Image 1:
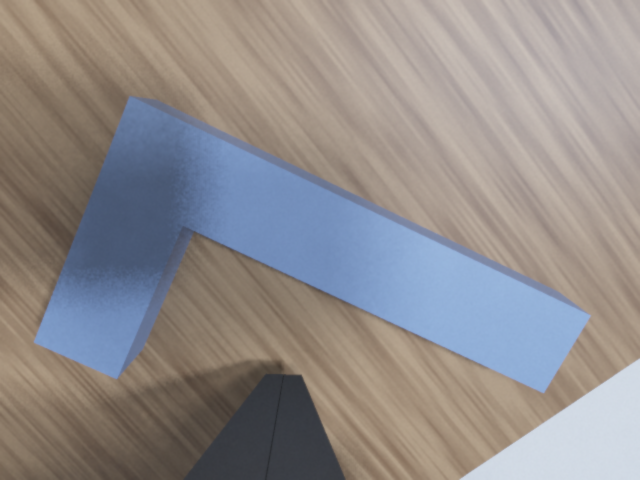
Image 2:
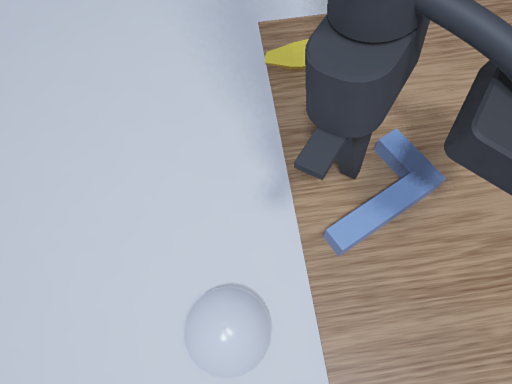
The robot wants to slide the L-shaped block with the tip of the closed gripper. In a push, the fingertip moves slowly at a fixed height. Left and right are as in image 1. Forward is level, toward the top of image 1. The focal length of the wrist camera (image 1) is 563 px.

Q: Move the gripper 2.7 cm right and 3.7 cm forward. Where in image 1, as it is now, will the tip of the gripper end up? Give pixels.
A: (415, 231)

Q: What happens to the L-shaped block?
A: It slides, and turns counterclockwise by about 25° (seen from above).

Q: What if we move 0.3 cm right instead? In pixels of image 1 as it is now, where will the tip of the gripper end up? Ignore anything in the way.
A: (298, 395)
